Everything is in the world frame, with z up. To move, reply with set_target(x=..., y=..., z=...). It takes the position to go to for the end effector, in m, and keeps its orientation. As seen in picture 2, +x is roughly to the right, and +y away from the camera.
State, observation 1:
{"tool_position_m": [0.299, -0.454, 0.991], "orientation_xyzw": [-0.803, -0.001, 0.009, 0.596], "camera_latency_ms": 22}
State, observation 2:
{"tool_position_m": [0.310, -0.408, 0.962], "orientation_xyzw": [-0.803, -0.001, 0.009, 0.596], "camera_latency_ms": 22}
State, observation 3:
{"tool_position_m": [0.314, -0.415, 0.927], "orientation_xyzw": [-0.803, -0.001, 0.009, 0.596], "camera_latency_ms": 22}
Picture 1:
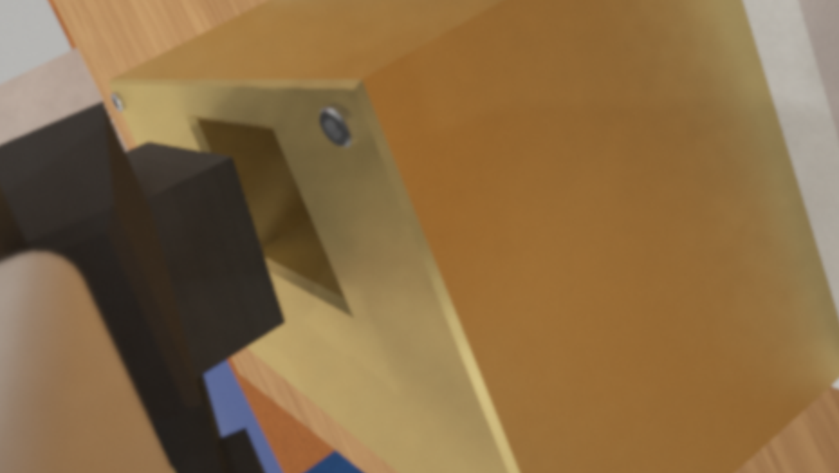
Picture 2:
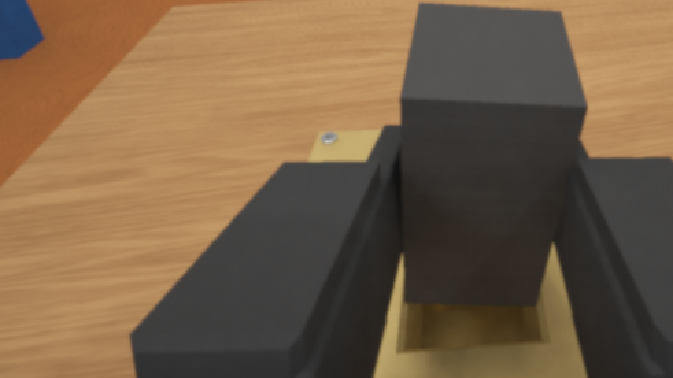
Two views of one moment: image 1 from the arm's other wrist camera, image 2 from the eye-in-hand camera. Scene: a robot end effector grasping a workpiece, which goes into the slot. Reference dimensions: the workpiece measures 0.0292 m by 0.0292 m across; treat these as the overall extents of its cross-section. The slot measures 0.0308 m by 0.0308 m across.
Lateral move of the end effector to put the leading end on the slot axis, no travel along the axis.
set_target(x=0.314, y=-0.418, z=0.927)
